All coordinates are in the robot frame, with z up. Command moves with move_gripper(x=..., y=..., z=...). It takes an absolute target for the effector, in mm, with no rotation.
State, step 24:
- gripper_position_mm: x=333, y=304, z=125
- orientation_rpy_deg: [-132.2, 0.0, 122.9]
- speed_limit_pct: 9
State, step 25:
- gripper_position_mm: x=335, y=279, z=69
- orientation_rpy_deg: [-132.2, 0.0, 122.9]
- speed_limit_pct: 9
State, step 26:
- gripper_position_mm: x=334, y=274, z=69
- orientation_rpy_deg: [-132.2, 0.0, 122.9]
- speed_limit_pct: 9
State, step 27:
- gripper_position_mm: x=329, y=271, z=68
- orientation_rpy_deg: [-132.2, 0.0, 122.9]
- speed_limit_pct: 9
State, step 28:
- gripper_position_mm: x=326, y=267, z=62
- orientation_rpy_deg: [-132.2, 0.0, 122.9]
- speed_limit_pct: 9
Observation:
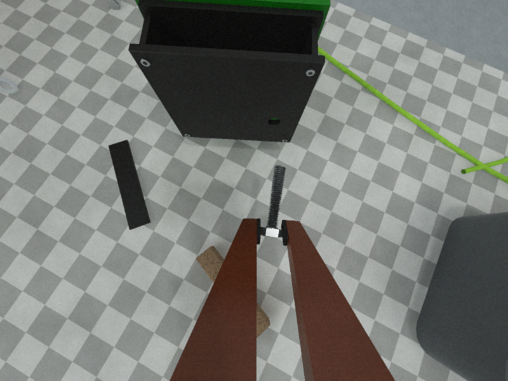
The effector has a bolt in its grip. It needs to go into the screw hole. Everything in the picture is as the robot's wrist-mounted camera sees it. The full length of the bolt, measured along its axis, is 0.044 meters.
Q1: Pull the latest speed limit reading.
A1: 9%
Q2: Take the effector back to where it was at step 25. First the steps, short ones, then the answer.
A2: Now at x=326, y=267, z=62
Move by x=9, y=12, z=7
x: 326 + 9 = 335
y: 267 + 12 = 279
z: 62 + 7 = 69
Final answer: move_gripper(x=335, y=279, z=69)
